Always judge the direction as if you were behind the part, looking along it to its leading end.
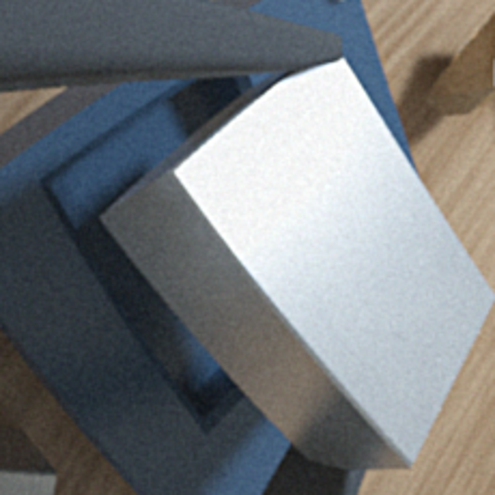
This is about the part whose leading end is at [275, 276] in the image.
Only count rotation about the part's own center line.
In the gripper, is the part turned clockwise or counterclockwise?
Counterclockwise

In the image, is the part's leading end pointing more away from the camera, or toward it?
Away
